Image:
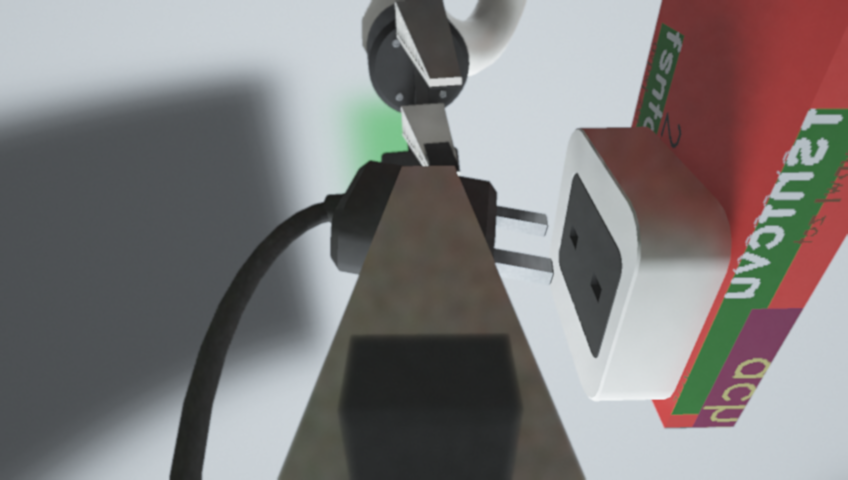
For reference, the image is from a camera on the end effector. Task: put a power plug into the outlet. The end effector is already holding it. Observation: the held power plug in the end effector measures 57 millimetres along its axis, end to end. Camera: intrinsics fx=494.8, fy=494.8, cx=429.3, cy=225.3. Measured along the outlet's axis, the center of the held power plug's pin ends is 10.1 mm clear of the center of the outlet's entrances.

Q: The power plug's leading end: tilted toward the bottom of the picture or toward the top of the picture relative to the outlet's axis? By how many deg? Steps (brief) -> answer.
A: Leading end at (549, 247)
50 mm back along its center line: (370, 215)
If it were straight, that would be at (365, 250)
The difference has a component of 35.8 px toward the top of the picture
At about 3.64 px/mm, that's 35.8 / 3.64 = 9.8 mm
Its tail end leans asin(9.8 / 50) = 11° that way, so its leading end points toward the bottom of the picture
Answer: 11° down

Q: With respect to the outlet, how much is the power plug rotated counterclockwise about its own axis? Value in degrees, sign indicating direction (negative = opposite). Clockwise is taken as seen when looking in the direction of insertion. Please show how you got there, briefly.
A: Across its leading end, its midline runs from (547, 253) to (550, 241)
Matched to the outlet, that would run from (547, 252) to (550, 241)
So it's rolled about 2° counterclockwise
Answer: 2

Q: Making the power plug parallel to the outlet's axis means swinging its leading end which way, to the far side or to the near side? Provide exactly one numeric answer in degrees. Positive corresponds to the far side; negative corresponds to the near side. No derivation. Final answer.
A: 3

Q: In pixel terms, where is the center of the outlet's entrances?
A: (584, 260)

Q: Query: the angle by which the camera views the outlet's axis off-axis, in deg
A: 72

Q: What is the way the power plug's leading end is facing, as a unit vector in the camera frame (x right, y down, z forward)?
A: [0.98, 0.18, -0.04]

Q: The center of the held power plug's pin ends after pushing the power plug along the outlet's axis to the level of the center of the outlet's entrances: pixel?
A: (585, 246)

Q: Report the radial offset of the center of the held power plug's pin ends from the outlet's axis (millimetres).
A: 4.1
